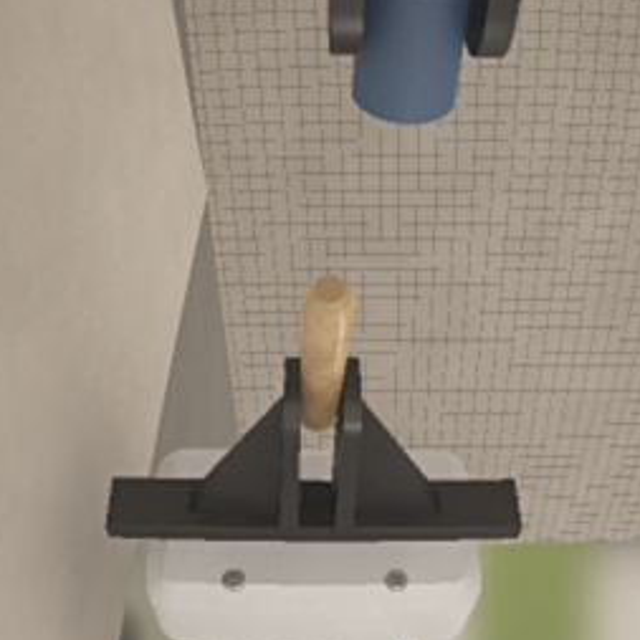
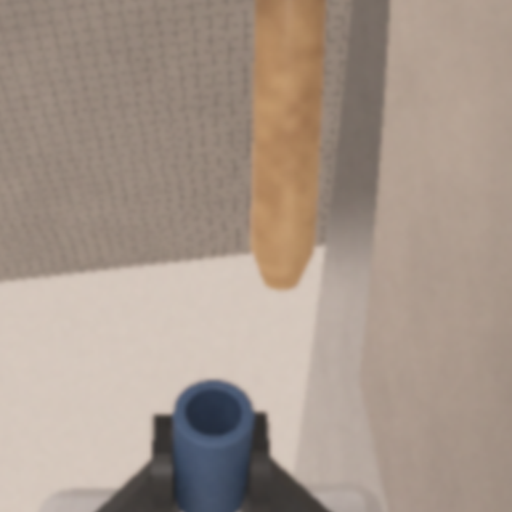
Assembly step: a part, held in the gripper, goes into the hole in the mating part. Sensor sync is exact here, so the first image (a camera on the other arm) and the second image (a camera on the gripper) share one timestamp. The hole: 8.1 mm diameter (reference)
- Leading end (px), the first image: (330, 289)
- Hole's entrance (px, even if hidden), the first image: (403, 97)
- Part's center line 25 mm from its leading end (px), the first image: (324, 352)
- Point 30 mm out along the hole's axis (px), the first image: (381, 287)
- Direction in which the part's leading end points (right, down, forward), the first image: [0.02, -0.34, -0.94]
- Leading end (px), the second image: (281, 281)
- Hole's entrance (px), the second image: (213, 410)
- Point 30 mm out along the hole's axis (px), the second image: (220, 268)
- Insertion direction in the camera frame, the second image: [0.01, 0.66, 0.75]
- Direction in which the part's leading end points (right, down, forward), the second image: [0.02, 0.89, 0.46]
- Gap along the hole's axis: 29.1 mm
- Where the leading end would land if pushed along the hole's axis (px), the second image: (263, 418)
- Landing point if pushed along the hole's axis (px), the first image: (340, 102)
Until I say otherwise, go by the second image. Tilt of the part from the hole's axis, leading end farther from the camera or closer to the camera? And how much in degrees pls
20.6 degrees closer
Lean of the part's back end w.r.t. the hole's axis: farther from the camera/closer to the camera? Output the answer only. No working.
Farther
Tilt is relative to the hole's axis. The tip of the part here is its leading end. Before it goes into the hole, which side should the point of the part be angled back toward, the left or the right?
It should be angled back toward the left.
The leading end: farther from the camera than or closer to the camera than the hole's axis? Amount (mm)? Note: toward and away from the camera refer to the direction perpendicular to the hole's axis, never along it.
0.5 mm closer
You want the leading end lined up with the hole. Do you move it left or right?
Left
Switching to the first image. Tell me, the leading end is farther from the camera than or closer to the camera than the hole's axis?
Closer
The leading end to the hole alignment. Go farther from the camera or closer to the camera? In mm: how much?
2.1 mm farther
